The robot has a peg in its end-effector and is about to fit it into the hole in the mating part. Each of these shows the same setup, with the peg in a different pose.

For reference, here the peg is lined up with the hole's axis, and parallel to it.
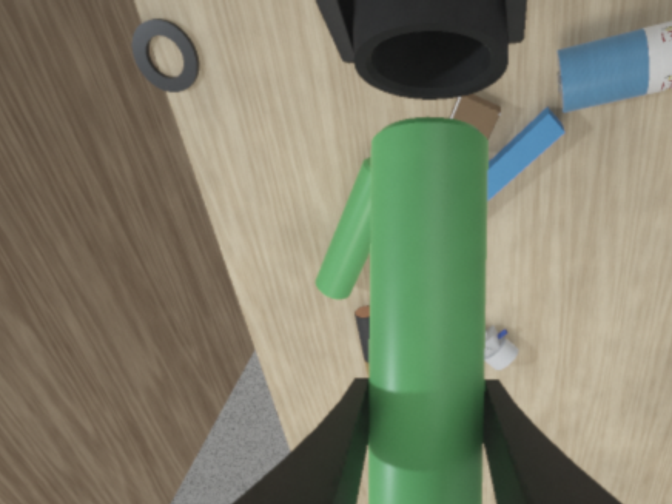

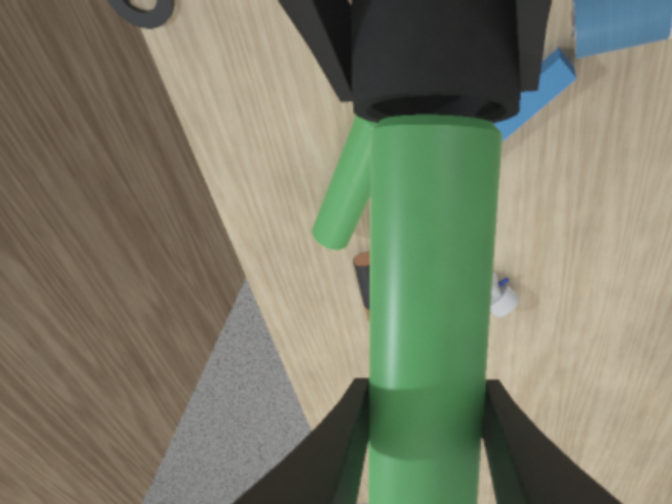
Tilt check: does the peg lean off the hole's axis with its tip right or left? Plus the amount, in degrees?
Right, 1°
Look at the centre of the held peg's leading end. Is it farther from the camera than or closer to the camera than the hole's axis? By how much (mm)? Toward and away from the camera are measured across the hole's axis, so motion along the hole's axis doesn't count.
Closer, 5.4 mm
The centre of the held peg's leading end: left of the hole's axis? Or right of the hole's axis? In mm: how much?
Right, 0.2 mm
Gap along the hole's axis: 3.4 mm

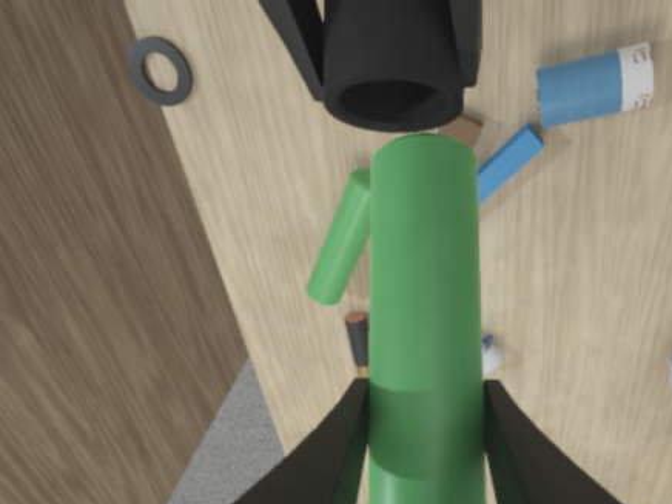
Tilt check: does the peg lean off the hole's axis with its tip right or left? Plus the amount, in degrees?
Left, 1°
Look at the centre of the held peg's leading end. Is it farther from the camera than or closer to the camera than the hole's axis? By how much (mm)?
Farther, 1.3 mm
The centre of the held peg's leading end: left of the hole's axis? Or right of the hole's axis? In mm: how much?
Right, 8.4 mm
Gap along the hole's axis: 13.3 mm

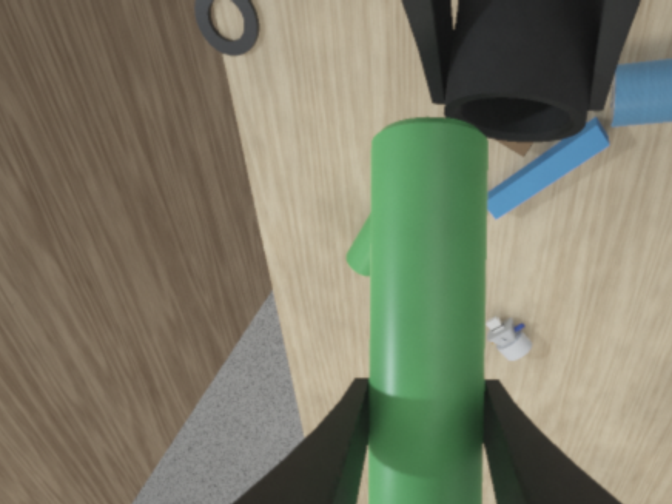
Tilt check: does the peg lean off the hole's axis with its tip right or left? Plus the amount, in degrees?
Left, 7°
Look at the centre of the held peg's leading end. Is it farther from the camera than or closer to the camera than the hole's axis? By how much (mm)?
Closer, 13.6 mm
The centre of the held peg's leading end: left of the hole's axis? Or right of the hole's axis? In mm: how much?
Left, 20.7 mm
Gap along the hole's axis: 10.6 mm

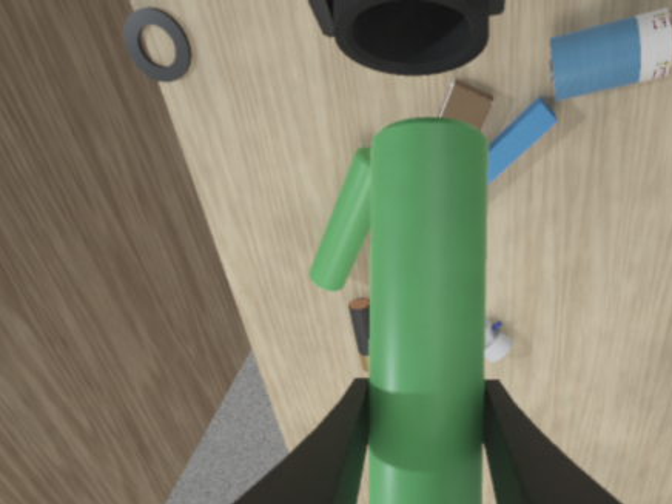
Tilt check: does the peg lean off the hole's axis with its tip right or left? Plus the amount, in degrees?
0°
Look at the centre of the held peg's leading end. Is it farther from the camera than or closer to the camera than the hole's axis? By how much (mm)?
Farther, 0.4 mm
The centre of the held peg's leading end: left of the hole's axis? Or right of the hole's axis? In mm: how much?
Right, 4.8 mm
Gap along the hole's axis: 23.3 mm

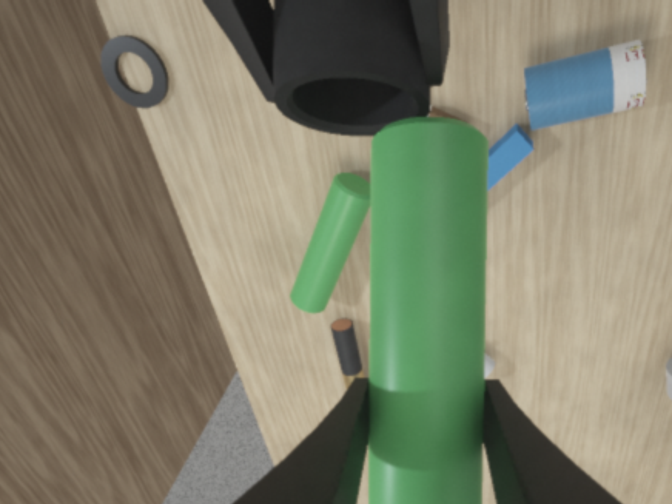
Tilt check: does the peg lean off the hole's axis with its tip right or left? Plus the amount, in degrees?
0°
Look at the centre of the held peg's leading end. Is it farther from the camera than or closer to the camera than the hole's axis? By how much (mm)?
Farther, 0.3 mm
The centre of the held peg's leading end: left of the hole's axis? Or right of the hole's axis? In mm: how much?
Right, 18.9 mm
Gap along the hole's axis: 6.3 mm

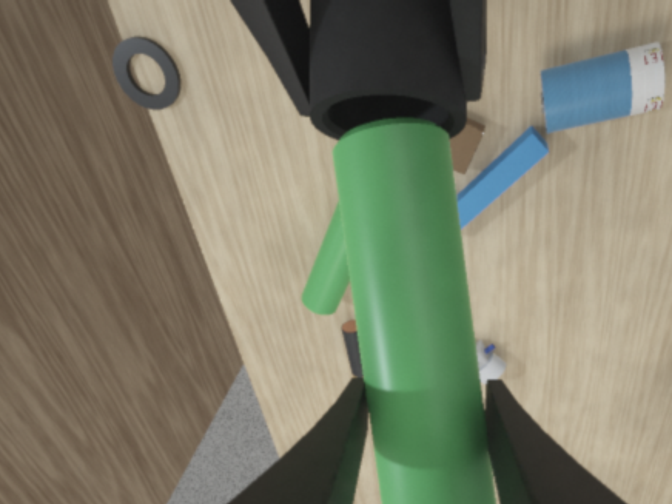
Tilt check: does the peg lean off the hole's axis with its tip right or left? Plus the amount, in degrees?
Left, 8°
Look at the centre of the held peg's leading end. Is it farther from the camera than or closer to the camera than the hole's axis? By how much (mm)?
Farther, 2.2 mm
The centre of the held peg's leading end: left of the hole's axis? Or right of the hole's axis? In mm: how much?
Right, 0.3 mm
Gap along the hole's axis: 3.0 mm

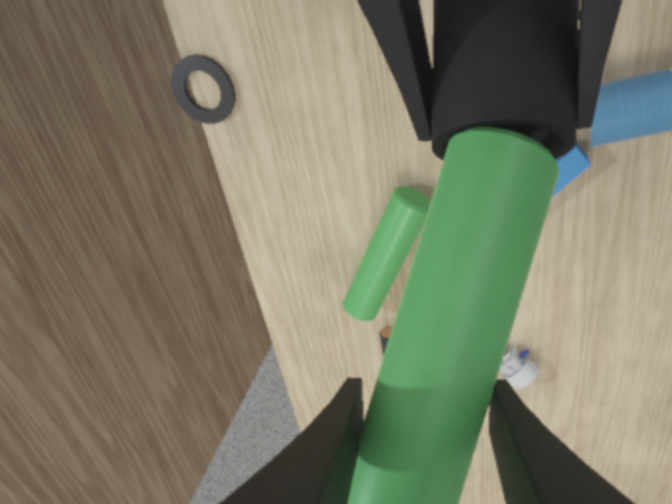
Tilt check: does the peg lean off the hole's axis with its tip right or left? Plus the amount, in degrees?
Right, 16°
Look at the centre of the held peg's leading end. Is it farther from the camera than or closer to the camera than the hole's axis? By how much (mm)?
Closer, 7.0 mm
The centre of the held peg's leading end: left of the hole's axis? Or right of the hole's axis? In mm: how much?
Right, 0.9 mm
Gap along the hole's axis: 3.7 mm
